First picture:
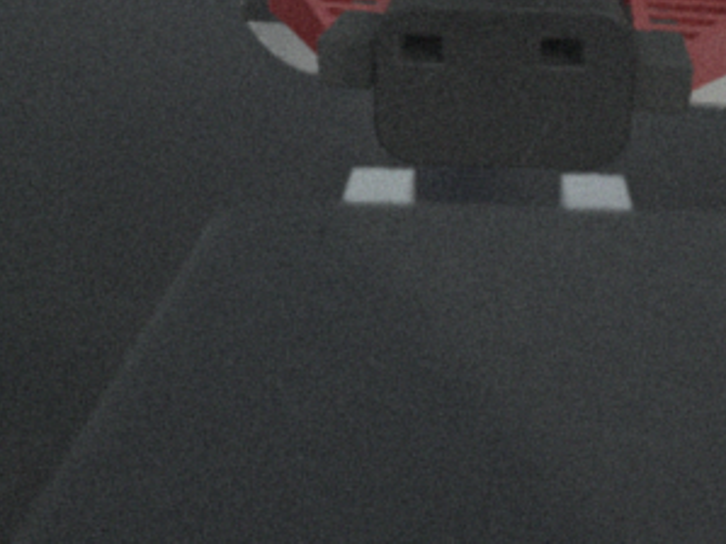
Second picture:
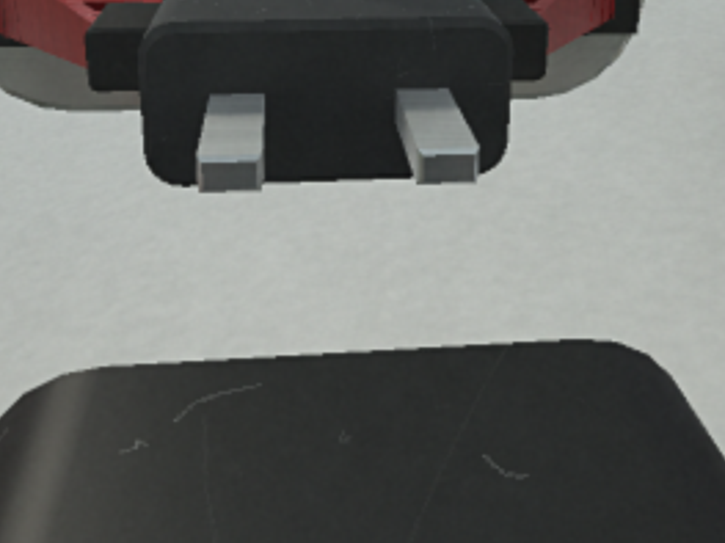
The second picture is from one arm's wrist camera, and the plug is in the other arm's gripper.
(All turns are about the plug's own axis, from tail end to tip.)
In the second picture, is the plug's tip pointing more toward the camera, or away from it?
toward
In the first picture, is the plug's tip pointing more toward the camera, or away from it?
away
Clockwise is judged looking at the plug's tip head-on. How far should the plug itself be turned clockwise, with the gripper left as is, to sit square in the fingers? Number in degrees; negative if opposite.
0
